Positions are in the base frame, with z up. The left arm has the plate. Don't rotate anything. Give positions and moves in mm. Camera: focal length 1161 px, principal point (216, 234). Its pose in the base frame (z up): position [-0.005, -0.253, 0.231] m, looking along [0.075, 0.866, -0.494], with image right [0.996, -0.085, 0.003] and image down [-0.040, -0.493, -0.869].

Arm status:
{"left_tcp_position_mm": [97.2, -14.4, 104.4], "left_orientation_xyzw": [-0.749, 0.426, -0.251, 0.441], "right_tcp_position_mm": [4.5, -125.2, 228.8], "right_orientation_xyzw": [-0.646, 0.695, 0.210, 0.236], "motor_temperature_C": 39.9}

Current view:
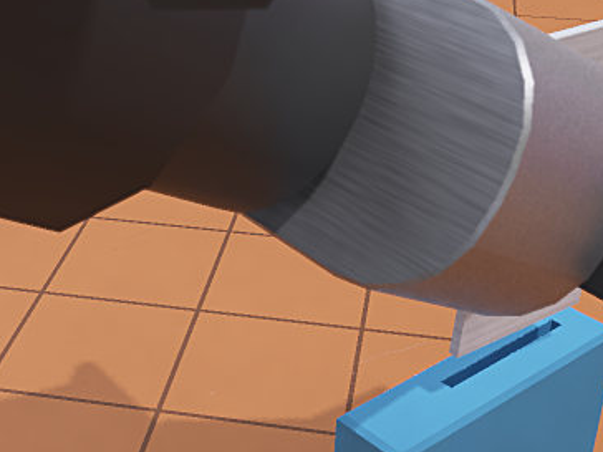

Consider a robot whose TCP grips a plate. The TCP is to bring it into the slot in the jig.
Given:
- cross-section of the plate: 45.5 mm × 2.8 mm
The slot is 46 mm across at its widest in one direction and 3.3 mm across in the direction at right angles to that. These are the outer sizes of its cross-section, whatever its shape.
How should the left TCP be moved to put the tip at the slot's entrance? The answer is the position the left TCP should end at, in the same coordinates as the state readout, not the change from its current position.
[98.3, -6.3, 91.0]
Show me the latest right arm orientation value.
[-0.646, 0.695, 0.210, 0.236]
